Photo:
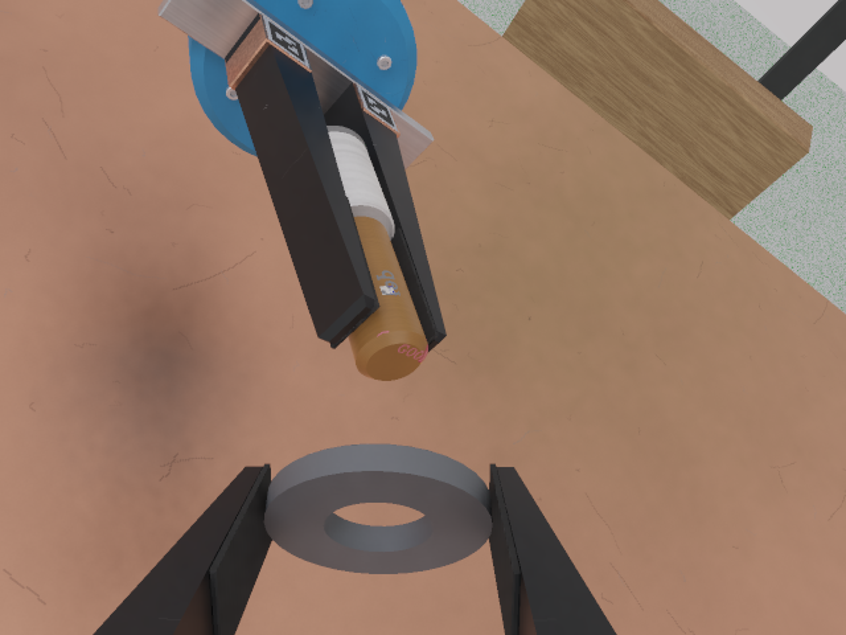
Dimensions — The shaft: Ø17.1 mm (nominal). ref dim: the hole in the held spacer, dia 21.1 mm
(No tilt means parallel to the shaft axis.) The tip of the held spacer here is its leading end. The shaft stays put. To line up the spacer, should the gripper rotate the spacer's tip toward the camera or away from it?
Rotate the tip 2° toward the camera.

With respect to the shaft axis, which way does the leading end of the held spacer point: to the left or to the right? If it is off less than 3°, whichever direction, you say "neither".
Right
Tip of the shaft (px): (394, 362)
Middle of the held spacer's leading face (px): (379, 502)
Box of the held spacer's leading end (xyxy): [268, 443, 490, 549]
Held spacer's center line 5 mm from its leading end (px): (378, 525)
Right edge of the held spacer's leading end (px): (490, 495)
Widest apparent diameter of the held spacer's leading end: 222 px
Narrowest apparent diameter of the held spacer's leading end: 106 px
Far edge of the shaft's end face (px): (398, 379)
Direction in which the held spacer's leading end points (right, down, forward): [0.00, -0.76, 0.65]

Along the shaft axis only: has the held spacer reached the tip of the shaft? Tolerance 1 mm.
No
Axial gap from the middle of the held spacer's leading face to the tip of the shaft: 33 mm
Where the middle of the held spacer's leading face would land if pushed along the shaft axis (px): (346, 373)
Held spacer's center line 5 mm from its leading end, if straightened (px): (385, 524)
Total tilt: 16°
